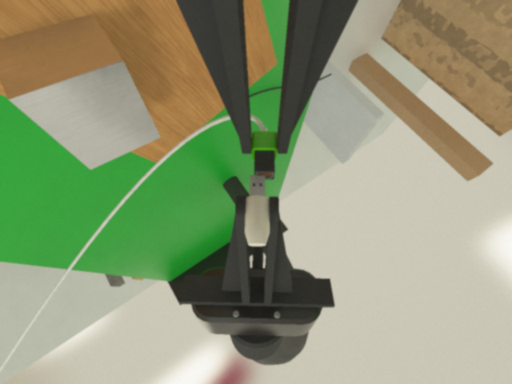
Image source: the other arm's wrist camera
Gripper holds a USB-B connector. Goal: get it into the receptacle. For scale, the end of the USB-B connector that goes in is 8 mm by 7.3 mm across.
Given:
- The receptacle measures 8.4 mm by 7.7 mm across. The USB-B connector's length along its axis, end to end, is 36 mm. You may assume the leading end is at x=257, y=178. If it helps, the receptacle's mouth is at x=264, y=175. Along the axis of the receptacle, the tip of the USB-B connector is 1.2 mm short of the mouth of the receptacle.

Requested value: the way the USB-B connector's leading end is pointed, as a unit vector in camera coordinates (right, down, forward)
[0.00, -0.93, 0.37]

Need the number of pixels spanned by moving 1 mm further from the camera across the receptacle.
0.7

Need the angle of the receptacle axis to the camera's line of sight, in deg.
66

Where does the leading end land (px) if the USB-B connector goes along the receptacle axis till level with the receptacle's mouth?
x=257, y=176

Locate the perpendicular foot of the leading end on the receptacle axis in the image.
x=264, y=177

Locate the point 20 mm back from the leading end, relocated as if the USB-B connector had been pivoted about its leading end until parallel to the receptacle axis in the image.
x=257, y=213

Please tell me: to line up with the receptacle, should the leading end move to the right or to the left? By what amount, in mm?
3.7 mm right

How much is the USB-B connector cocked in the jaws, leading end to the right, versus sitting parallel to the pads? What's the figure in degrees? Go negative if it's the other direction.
-1

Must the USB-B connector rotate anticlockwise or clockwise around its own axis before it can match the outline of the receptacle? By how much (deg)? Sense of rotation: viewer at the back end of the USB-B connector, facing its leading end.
Unclear from this view: somewhere between 21° clockwise and 11° anticlockwise. A closer look or another angle would help.

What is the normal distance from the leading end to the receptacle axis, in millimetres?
3.7
